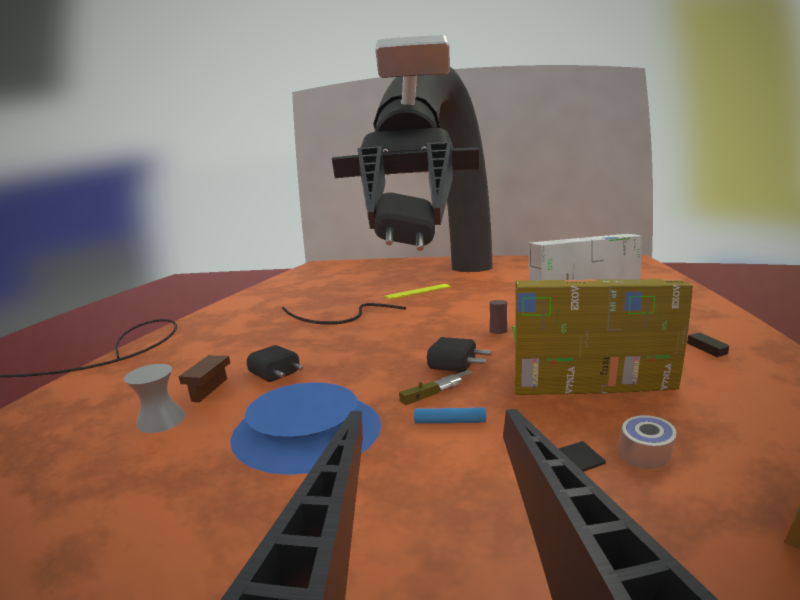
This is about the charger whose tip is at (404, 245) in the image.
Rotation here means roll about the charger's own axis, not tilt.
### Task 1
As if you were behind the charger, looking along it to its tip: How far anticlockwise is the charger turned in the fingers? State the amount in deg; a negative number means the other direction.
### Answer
+17
